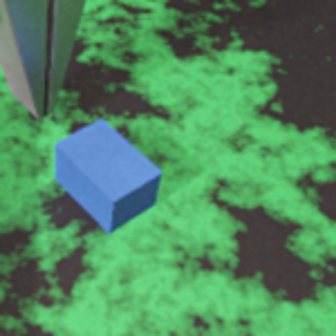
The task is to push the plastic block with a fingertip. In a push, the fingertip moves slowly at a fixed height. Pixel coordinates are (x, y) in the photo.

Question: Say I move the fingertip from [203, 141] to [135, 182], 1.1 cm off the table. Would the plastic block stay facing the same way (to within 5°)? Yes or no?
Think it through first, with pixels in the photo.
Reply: In the photo, it goes mostly left.
The center of mass is at [105, 175].
The push's line passes below the center of mass.
Pushing left, below the center of mass, turns it clockwise.
Answer: No
